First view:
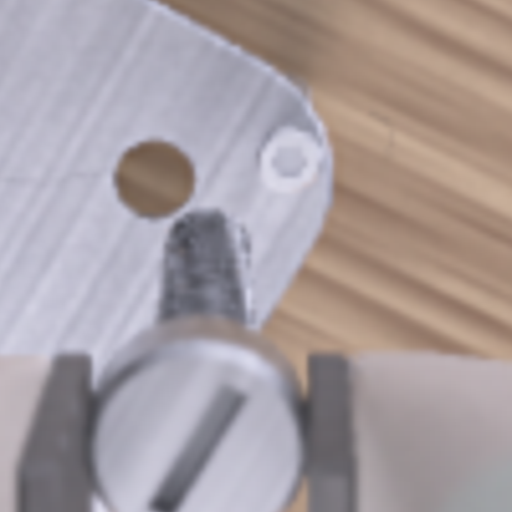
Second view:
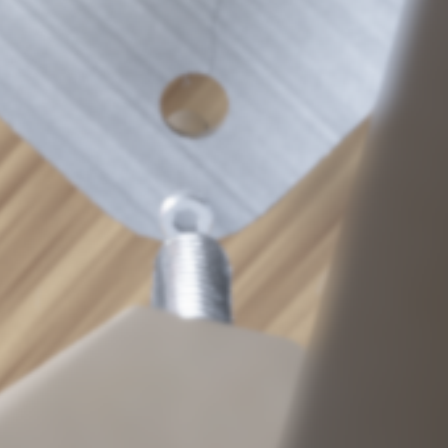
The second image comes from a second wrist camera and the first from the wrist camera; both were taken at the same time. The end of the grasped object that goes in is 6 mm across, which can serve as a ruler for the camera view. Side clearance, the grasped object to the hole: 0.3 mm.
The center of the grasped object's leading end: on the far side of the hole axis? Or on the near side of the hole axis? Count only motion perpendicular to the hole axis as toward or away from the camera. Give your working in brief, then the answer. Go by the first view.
The first view: tip at (207, 247), hole at (154, 179)
The second view: tip at (192, 266), hole at (194, 106)
Let g be the gap along the axis, d the offset away from the first view's camera, and s the offset to the right in the first view
s ≈ 4.6 mm
In the first view it looks 3.7 mm out along the axis: 0.27 g + 0.96 d - 0.06 s = 3.7
In the second view it looks 12.0 mm out along the axis: 0.36 g - 0.38 d + 0.85 s = 12.0
Solving: g = 20.7 mm, d = -1.7 mm
So: near side
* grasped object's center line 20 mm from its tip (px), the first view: (202, 356)
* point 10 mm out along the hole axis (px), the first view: (146, 215)
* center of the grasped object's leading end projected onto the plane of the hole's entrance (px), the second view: (191, 155)
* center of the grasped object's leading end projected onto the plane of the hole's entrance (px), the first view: (215, 168)
